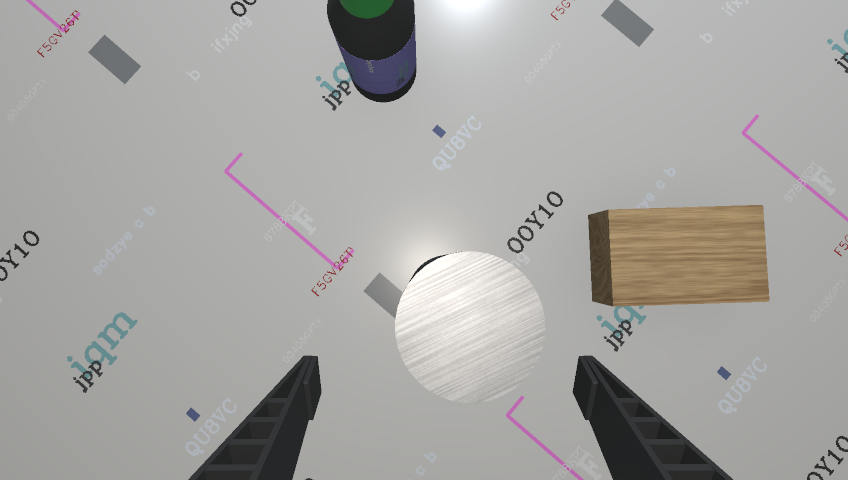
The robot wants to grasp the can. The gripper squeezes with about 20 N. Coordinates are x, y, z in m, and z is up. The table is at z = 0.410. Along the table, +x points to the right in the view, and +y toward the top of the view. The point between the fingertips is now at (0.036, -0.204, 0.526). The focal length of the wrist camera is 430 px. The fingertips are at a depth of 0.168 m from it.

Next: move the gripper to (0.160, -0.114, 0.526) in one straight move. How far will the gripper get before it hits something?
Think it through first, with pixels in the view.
Path of the gripper's tip: (447, 374) to (755, 148)
Height above the table: 0.116 m to 0.116 m
After 0.039 m, a finger hits the can at (399, 314).
Answer: About 0.039 m
